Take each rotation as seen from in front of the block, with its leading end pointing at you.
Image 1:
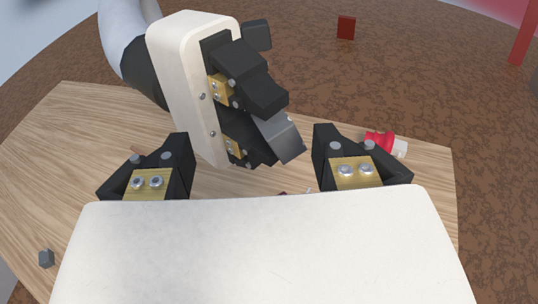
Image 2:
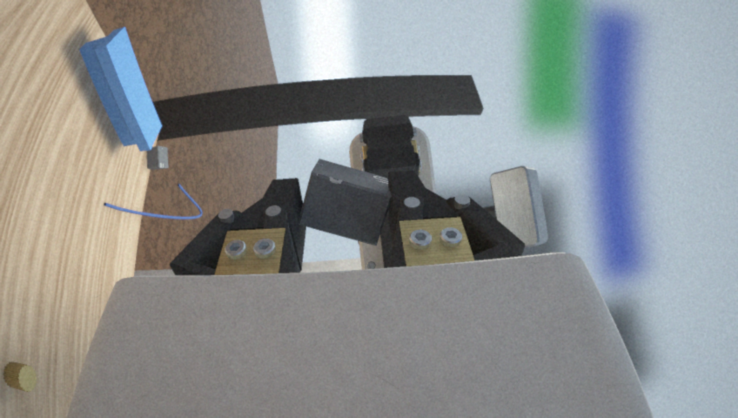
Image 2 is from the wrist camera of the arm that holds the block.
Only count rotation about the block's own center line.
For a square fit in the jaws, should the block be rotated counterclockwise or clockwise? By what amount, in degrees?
19.9 deg clockwise

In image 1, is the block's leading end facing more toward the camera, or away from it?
toward

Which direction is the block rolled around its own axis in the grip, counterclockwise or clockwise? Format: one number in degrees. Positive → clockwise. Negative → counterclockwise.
-19.9
